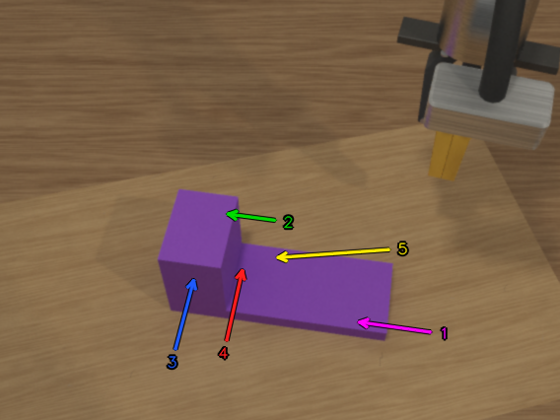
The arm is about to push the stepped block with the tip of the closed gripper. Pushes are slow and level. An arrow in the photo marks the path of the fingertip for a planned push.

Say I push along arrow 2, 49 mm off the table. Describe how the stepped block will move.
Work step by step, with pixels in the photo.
The push goes from (274, 220) to (228, 214).
In the photo, it goes mostly left.
The center of mass is at (238, 266). Projected to the push's height, it's at (236, 249).
The push's line passes above the center of mass.
Pushing left, above the center of mass, turns it counterclockwise.
Answer: It slides, and turns counterclockwise by about 15° (seen from above).
